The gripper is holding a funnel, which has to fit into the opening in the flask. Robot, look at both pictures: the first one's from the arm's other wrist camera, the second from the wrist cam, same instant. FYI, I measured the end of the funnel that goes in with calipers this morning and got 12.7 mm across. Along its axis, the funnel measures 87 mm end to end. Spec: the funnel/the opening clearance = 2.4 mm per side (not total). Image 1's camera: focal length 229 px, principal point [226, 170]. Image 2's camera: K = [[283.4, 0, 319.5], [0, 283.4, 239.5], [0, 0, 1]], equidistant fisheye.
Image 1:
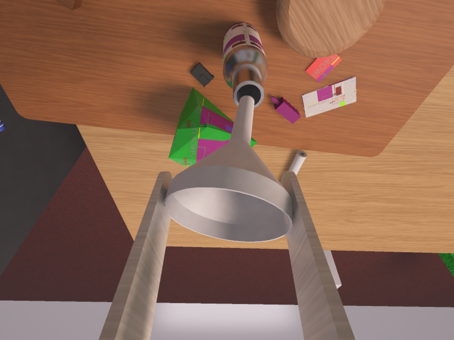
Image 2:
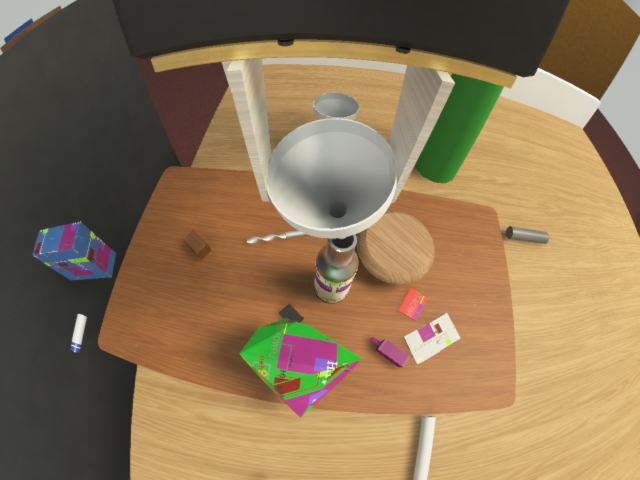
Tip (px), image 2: [341, 232]
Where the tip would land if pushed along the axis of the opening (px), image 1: [246, 95]
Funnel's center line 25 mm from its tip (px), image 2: [339, 219]
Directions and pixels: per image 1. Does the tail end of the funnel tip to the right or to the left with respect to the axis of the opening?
Left
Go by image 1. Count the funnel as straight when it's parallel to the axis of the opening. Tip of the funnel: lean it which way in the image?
Left
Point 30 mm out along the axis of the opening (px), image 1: [251, 119]
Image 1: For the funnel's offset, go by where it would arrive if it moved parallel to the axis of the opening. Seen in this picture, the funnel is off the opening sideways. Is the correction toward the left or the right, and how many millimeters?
Toward the right, 1.6 mm
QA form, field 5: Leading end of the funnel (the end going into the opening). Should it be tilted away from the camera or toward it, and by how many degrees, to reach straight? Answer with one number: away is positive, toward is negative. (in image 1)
8°
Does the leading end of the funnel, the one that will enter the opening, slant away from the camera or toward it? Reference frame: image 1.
toward
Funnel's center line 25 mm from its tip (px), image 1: [242, 127]
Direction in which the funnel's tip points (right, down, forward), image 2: [0.13, 0.31, 0.94]
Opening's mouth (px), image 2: [342, 238]
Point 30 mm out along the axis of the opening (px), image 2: [347, 216]
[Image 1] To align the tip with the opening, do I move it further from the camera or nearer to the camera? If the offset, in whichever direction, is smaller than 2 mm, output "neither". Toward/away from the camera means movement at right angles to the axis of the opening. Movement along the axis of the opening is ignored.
neither
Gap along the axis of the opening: 8.5 mm
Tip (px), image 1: [247, 101]
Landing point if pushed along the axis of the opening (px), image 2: [340, 237]
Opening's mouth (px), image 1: [248, 96]
